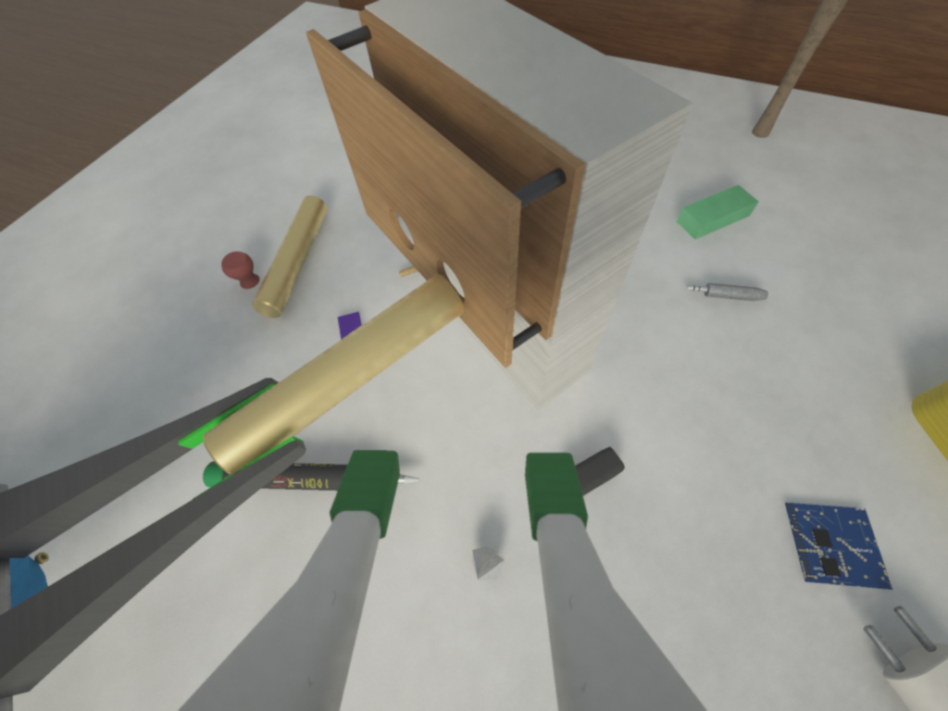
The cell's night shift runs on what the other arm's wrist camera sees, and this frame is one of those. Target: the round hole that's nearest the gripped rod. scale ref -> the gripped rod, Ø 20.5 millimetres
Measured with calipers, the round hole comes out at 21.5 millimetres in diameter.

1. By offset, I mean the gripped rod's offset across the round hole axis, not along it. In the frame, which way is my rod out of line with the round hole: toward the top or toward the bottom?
bottom
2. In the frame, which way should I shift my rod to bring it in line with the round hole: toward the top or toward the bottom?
top
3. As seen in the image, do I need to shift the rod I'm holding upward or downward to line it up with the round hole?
upward
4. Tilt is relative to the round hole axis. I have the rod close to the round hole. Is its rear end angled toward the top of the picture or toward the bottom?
Bottom
